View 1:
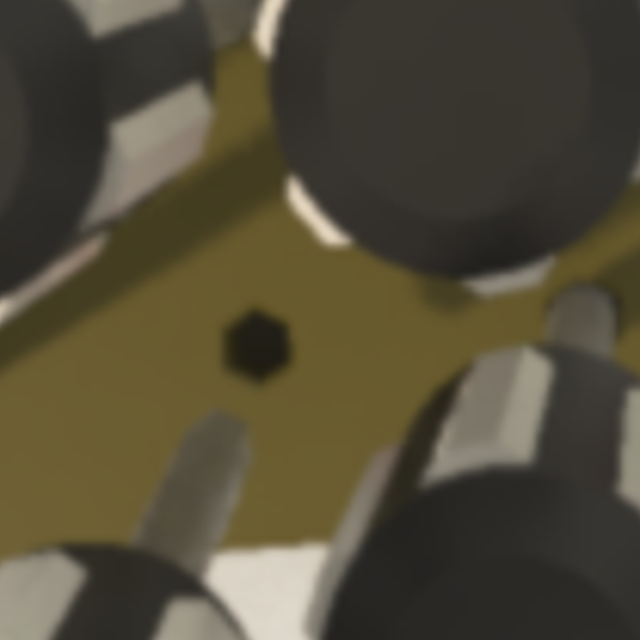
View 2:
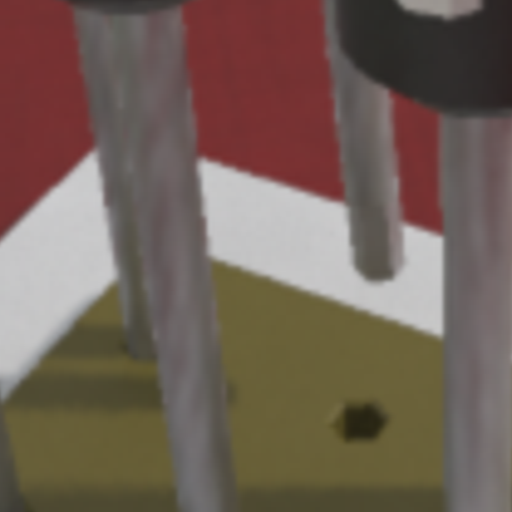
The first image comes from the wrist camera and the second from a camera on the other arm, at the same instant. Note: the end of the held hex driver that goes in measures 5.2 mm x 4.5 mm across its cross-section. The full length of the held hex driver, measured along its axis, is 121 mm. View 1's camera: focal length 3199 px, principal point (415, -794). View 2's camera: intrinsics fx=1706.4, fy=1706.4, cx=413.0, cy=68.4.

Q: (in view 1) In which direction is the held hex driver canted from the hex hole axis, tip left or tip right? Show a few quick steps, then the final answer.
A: Tip at (219, 443)
50 mm back along its center line: (151, 596)
If it were straight, that would be at (101, 601)
The difference has a component of 49.5 px right
At about 17.01 px/mm, that's 49.5 / 17.01 = 2.9 mm
Its back end leans asin(2.9 / 50) = 3° that way, so its tip points left
Answer: Left
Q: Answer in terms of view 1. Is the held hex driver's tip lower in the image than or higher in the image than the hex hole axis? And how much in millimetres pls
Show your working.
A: Tip at (219, 443), hex hole at (258, 346)
Gap along the axis ≈ 18.1 mm
Pushed straight in, it lands at (251, 401)
Its miss has a component of 55.0 px down in the image
Scale that way ≈ 13.18 px/mm
Offset = 55.0 / 13.18 = 4.2 mm
Answer: Lower, 4.2 mm
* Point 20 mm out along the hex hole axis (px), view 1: (224, 388)
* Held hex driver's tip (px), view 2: (379, 269)
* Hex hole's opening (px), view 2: (358, 419)
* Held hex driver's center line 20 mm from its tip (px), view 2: (362, 106)
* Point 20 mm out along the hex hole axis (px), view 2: (351, 277)
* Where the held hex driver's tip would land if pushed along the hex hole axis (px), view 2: (384, 396)
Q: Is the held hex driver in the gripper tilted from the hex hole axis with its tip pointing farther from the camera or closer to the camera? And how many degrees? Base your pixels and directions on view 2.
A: Closer, 2 deg
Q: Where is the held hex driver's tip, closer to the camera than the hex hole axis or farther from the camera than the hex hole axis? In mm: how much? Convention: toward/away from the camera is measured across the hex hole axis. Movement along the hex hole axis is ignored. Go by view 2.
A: Farther, 3.1 mm
